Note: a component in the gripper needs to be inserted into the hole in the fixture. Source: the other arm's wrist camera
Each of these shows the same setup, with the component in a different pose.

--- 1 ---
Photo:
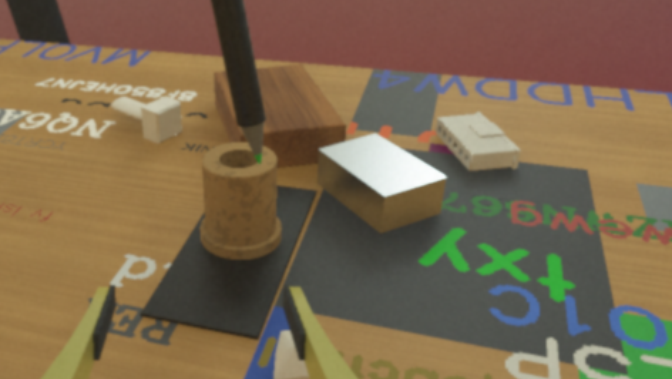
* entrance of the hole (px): x=239, y=158
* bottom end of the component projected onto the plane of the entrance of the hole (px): x=260, y=188
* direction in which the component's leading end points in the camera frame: [0.22, 0.88, 0.43]

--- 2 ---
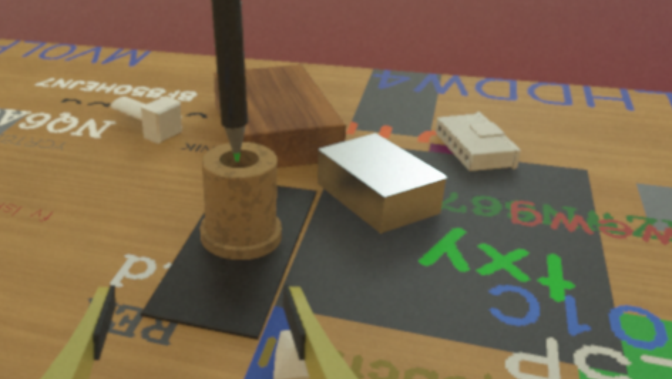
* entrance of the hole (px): x=239, y=158
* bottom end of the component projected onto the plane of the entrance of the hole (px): x=237, y=165
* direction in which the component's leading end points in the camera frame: [0.09, 0.85, 0.51]

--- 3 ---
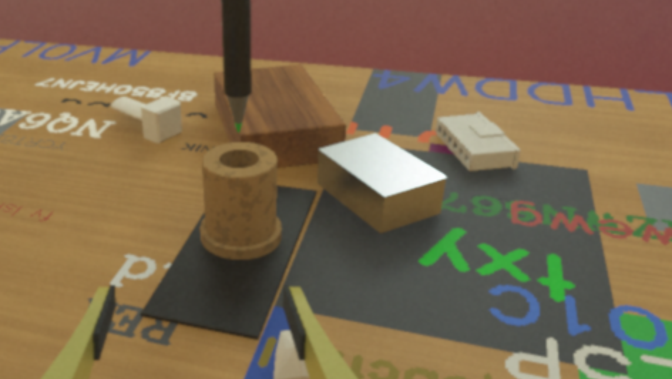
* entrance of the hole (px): x=239, y=158
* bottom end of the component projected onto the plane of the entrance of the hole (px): x=239, y=158
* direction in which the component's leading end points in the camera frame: [0.05, 0.85, 0.52]

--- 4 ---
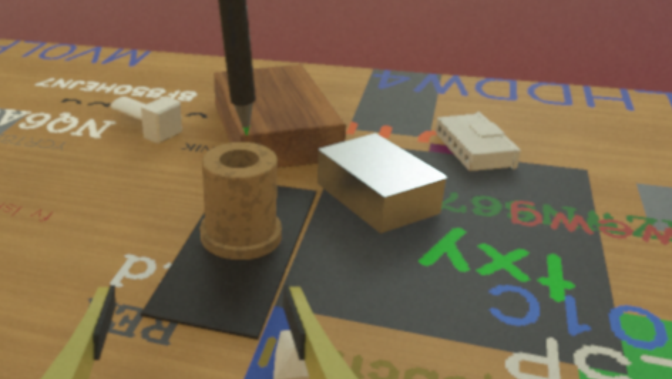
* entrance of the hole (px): x=239, y=158
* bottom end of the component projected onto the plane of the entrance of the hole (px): x=246, y=141
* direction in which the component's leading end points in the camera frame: [0.13, 0.79, 0.60]

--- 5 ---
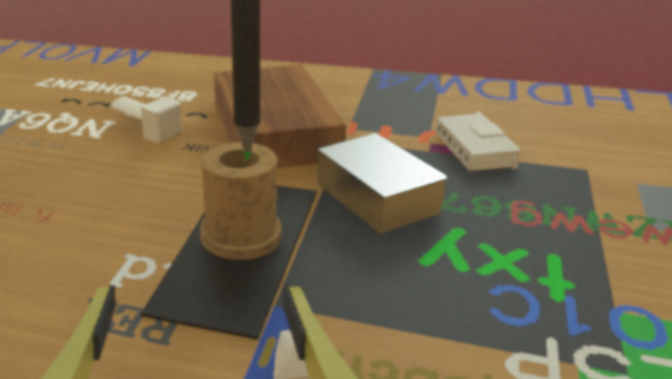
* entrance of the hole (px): x=239, y=158
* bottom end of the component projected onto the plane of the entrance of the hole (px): x=247, y=159
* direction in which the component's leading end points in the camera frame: [0.05, 0.85, 0.52]

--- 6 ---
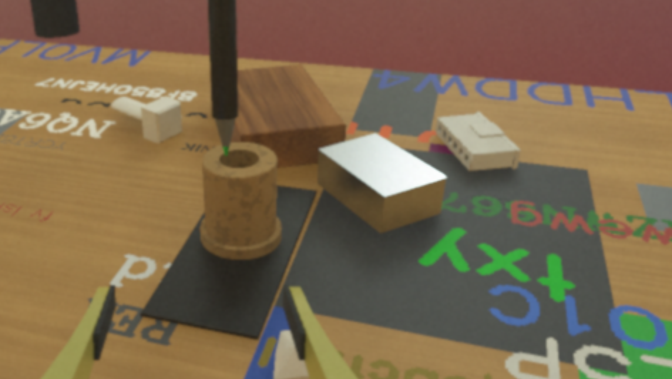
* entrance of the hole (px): x=239, y=158
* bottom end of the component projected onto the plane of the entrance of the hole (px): x=226, y=157
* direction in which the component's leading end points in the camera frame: [0.04, 0.91, 0.42]
